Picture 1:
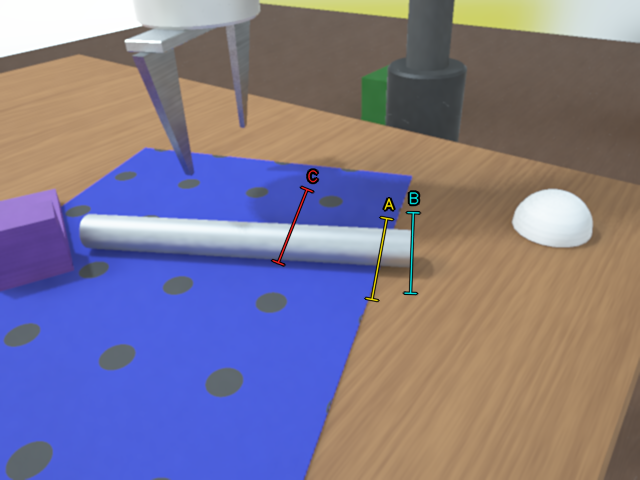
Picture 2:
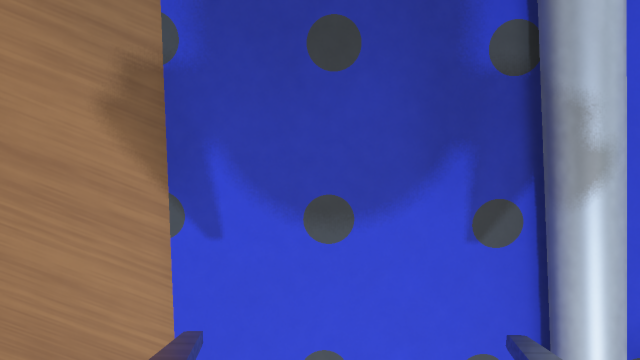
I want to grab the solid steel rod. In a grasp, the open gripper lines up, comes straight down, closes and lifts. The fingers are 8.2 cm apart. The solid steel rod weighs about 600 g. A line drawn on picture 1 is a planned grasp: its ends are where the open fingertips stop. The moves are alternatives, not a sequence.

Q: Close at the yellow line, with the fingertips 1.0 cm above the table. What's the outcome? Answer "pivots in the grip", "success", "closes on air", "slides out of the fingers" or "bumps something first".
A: pivots in the grip

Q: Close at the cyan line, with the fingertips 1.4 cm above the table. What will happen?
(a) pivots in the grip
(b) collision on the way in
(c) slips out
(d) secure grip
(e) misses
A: c

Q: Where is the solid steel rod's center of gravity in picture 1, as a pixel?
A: (243, 239)
